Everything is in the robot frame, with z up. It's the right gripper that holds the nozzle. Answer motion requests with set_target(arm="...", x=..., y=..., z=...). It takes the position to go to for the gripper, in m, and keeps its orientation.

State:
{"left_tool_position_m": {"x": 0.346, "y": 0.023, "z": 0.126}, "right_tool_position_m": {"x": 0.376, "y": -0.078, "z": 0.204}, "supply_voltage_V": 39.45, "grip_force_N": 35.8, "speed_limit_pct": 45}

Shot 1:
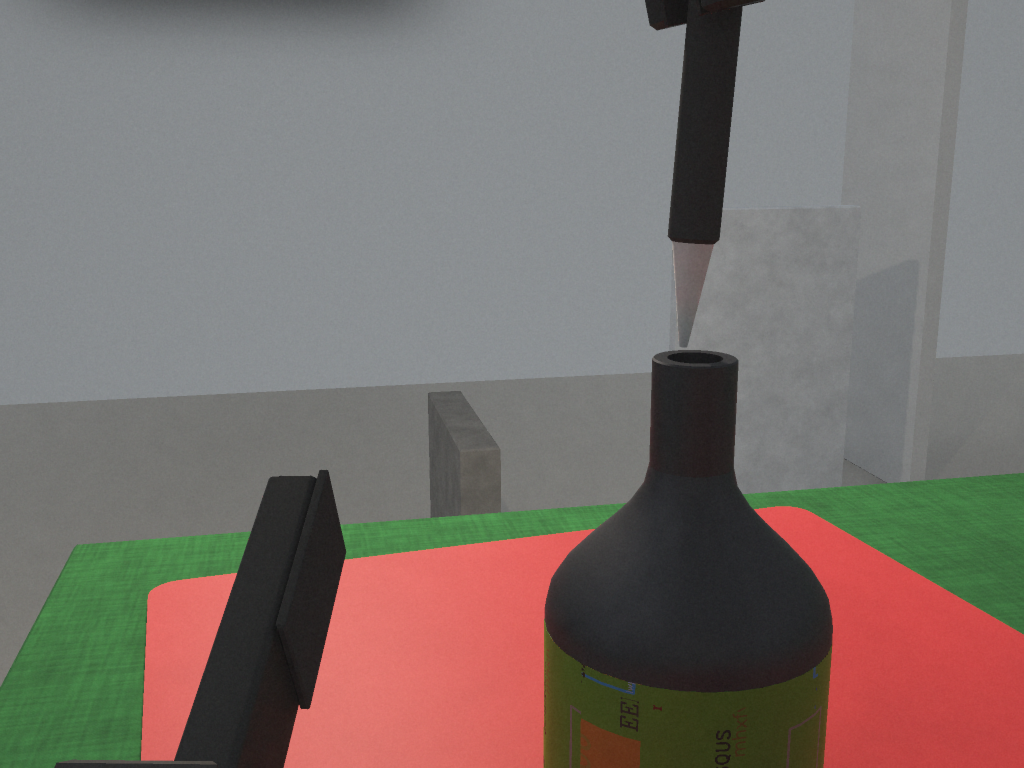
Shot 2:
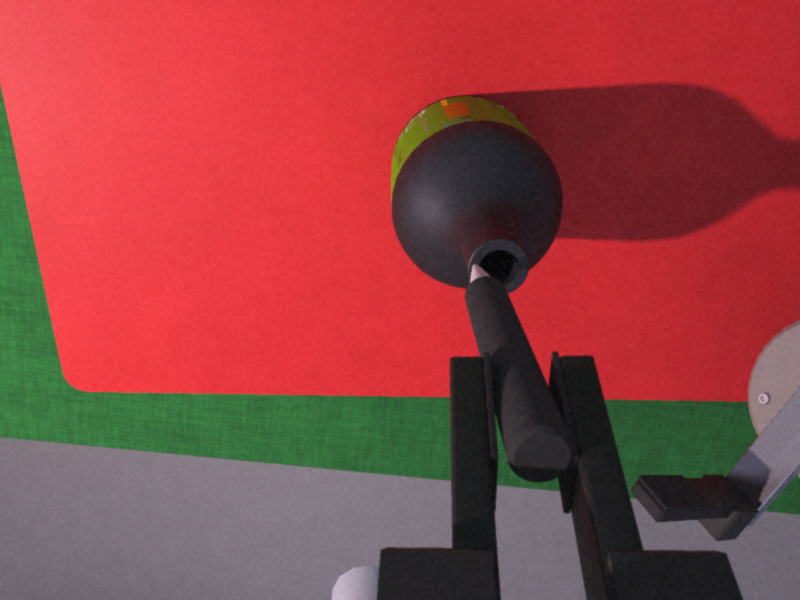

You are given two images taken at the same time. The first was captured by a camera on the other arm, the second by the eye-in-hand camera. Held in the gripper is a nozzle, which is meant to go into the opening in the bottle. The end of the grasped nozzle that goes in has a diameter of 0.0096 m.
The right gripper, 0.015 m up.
set_target(arm="right", x=0.376, y=-0.078, z=0.219)
